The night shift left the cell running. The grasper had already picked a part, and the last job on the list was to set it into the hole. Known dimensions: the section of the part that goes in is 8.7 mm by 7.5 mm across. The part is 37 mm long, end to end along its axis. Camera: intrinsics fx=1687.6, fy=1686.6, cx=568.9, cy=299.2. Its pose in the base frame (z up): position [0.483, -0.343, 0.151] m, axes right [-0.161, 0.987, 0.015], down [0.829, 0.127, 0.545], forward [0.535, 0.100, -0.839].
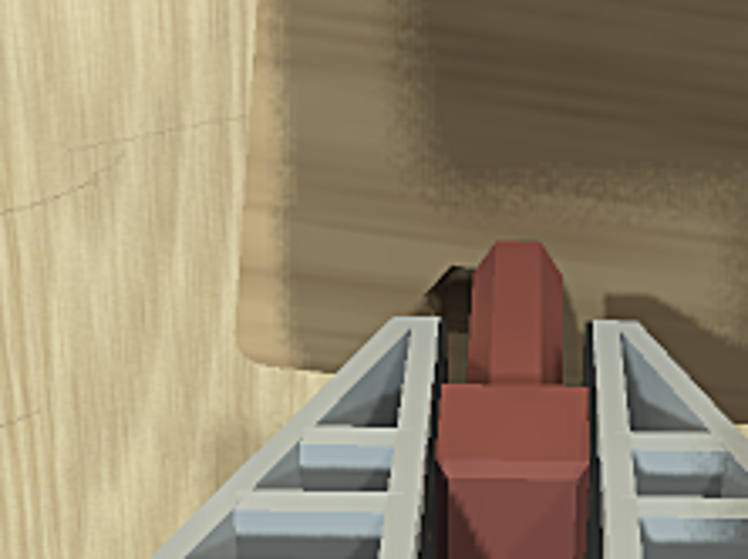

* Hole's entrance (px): (469,302)
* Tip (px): (517,274)
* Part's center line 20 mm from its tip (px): (514,397)
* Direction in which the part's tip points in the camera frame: [-0.01, -0.56, 0.83]
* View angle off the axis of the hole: 33.2°

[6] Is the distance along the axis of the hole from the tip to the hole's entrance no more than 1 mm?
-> Yes
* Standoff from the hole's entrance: 0 mm
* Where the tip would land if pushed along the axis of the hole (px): (517,272)
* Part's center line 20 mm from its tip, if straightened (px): (515,394)

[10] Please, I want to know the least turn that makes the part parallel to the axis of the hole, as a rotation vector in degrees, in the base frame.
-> [0, -1, 0]

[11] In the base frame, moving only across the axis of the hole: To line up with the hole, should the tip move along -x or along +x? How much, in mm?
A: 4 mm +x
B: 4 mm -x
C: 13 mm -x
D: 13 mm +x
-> A

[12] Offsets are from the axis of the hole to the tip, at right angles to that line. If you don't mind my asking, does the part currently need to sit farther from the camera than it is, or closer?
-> farther

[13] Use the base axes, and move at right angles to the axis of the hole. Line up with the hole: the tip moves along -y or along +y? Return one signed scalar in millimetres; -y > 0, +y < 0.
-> 4

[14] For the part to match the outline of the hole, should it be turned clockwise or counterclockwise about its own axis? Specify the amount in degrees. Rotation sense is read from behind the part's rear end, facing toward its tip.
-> 7.3° clockwise

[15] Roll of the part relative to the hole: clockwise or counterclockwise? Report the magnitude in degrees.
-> 7.3° counterclockwise
